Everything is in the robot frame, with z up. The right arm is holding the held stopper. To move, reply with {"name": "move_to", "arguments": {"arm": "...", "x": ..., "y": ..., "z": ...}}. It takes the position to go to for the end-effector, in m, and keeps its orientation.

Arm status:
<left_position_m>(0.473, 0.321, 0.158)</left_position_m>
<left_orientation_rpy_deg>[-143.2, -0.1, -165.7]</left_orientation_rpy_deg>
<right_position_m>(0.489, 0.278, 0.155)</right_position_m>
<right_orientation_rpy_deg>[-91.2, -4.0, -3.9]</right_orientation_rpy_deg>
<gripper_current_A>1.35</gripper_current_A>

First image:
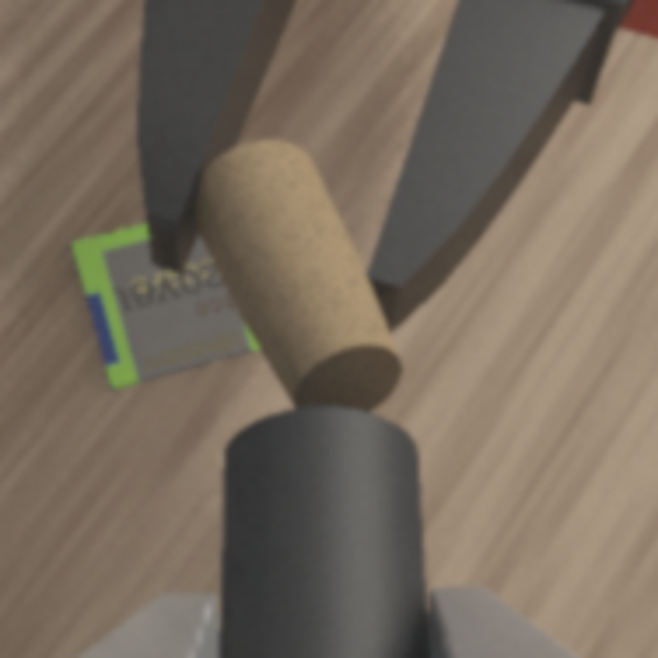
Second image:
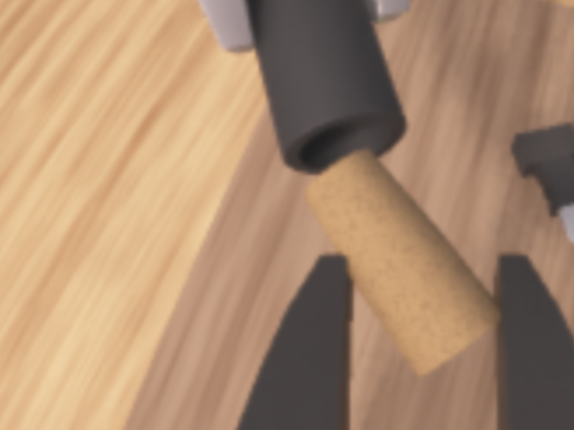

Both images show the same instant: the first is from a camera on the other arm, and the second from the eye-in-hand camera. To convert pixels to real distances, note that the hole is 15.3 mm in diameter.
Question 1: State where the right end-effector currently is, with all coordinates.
(0.489, 0.278, 0.155)
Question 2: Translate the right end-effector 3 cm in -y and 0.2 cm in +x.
{"name": "move_to", "arguments": {"arm": "right", "x": 0.491, "y": 0.248, "z": 0.155}}
